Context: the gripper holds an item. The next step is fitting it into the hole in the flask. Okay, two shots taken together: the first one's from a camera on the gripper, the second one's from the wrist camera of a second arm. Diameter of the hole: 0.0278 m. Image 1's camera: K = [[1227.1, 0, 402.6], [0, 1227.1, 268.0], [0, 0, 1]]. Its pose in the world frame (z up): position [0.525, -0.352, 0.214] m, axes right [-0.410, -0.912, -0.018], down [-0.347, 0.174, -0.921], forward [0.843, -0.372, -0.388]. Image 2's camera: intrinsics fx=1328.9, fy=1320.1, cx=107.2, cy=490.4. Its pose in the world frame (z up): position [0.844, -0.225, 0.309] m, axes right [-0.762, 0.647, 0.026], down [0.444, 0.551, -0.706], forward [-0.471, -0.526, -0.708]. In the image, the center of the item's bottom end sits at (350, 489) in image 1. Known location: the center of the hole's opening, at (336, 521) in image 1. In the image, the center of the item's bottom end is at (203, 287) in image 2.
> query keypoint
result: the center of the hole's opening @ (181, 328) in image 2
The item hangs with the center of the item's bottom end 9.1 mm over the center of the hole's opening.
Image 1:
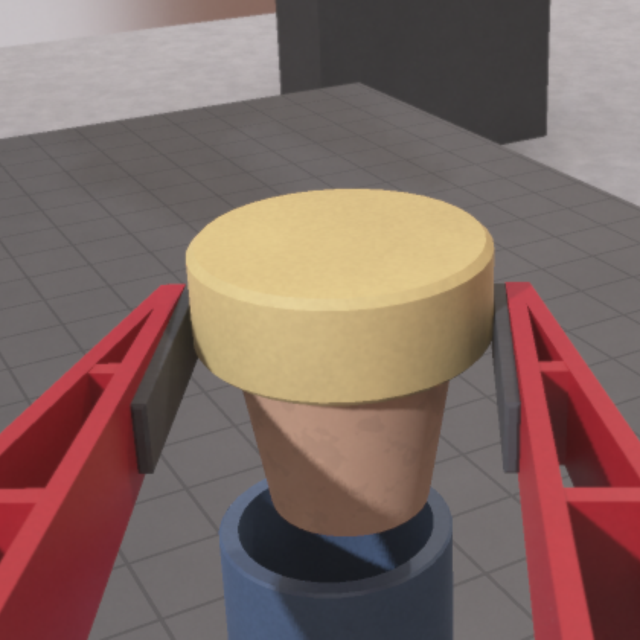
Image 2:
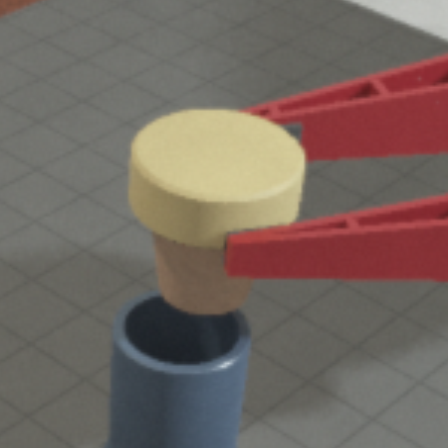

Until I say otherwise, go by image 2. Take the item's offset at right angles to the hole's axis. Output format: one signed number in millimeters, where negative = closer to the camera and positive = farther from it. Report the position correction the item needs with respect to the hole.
-4.6
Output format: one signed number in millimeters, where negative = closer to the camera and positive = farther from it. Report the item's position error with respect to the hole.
4.6
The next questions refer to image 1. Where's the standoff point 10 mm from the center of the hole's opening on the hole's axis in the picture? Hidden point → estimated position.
(333, 461)
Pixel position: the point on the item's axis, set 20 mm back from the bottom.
(345, 357)
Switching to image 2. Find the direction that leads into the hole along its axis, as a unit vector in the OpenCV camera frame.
[-0.03, 0.71, 0.71]
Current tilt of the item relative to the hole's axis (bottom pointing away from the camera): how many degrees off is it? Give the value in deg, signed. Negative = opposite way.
0
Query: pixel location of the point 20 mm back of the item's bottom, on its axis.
(211, 215)
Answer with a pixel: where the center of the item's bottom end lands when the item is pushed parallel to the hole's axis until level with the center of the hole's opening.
(201, 318)
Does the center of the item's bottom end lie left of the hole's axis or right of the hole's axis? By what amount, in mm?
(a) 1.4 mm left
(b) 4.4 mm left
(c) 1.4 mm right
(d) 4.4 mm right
d
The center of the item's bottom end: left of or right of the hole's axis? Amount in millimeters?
4.4 mm right
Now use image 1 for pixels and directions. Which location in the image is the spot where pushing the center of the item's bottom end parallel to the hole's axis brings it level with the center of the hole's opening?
(353, 545)
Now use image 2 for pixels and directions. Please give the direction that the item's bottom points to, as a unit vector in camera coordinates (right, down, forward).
[-0.03, 0.71, 0.71]
